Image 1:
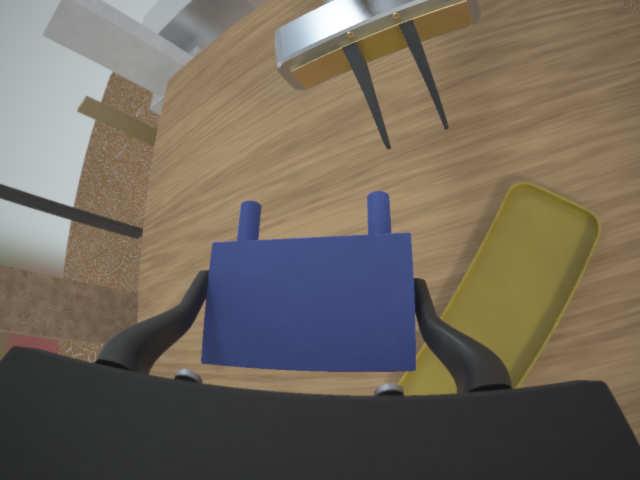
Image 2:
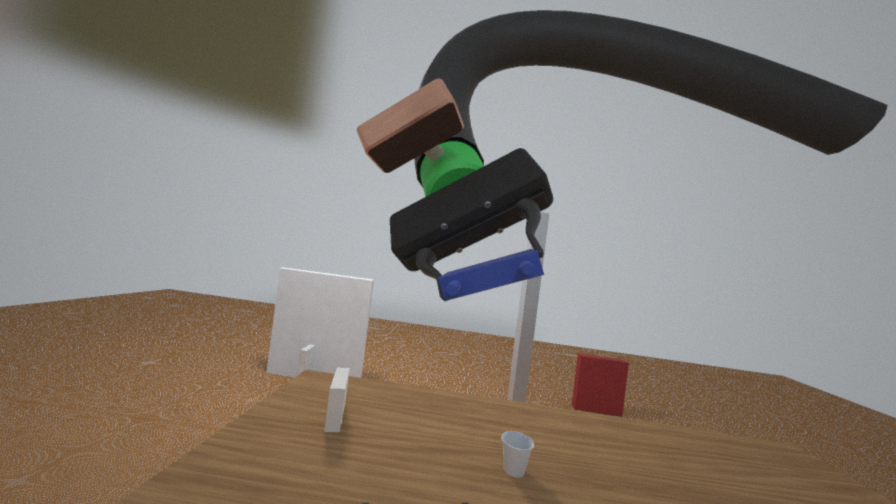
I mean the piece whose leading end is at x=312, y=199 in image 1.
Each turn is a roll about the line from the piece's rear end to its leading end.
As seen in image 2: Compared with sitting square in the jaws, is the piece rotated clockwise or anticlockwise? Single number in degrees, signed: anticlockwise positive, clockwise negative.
-10

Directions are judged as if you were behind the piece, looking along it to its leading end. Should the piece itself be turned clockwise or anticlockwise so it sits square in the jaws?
clockwise
